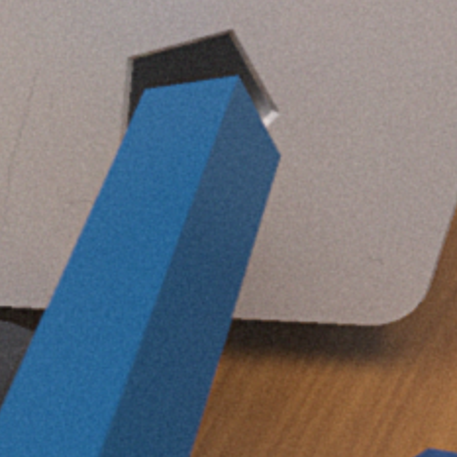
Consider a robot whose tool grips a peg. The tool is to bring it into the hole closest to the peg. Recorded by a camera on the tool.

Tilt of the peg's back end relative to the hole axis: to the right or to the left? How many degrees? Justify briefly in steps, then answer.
Leading end at (202, 142)
50 mm back along its center line: (114, 377)
If it were straight, that would be at (217, 373)
The difference has a component of 104.1 px to the left
At about 9.06 px/mm, that's 104.1 / 9.06 = 11.5 mm
Its back end leans asin(11.5 / 50) = 13° that way, so its leading end points to the right
=> Left, 13°
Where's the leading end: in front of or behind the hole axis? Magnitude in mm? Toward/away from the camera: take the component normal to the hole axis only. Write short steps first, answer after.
Leading end at (202, 142), hole at (192, 110)
Gap along the axis ≈ 8.9 mm
Pushed straight in, it lands at (200, 110)
Its miss has a component of 1.6 px away from the viewer
Scale that way ≈ 6.67 px/mm
Offset = 1.6 / 6.67 = 0.2 mm
=> Behind, 0.2 mm
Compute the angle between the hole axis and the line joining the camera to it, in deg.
28°
